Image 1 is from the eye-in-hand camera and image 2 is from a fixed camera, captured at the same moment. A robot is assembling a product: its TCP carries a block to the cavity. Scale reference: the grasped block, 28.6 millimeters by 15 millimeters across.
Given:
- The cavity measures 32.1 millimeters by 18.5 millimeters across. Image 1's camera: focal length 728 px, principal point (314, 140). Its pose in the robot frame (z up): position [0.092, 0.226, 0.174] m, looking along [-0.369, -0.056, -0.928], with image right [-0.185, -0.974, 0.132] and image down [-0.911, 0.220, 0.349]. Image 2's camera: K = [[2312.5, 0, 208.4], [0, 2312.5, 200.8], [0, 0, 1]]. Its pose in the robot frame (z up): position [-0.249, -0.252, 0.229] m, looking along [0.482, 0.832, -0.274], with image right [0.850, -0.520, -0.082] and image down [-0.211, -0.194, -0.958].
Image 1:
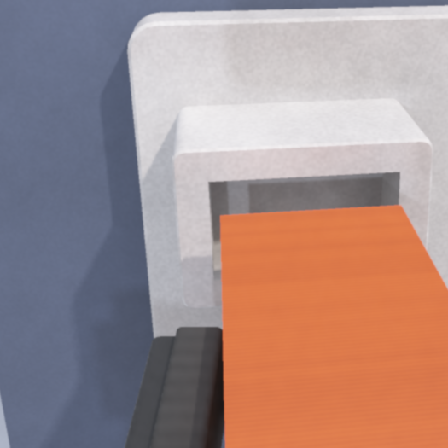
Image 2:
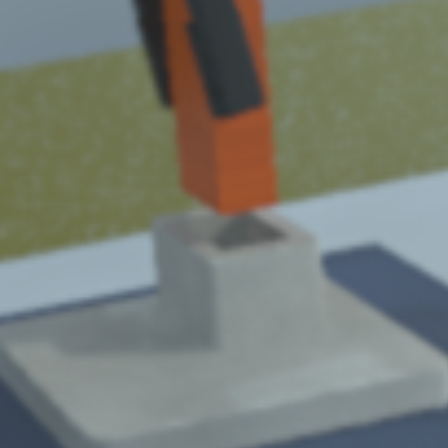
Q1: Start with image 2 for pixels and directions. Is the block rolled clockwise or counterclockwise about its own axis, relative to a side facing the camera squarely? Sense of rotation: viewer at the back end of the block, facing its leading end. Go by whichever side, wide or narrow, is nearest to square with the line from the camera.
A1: Counterclockwise
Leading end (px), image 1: (312, 251)
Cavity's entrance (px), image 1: (306, 226)
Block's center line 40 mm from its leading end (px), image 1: (358, 431)
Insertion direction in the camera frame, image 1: [-0.13, -0.35, 0.93]
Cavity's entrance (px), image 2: (233, 228)
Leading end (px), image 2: (228, 197)
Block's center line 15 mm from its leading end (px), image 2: (223, 139)
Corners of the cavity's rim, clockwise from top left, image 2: (176, 219), (243, 207), (291, 237), (221, 251)
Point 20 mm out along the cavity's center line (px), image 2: (226, 151)
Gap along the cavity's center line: 8.0 mm
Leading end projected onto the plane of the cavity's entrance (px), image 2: (231, 228)
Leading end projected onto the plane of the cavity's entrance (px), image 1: (306, 228)
